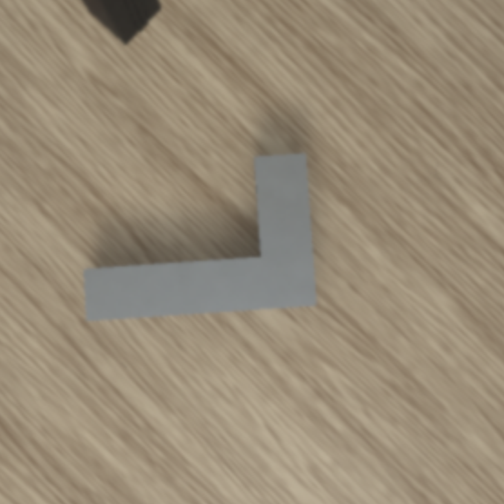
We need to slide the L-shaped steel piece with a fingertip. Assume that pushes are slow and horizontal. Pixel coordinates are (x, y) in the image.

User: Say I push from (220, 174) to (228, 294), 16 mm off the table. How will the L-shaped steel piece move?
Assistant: It slides along with almost no turn.

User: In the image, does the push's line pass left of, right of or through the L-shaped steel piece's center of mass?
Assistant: Through it

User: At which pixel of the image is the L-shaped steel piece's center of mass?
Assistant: (226, 262)
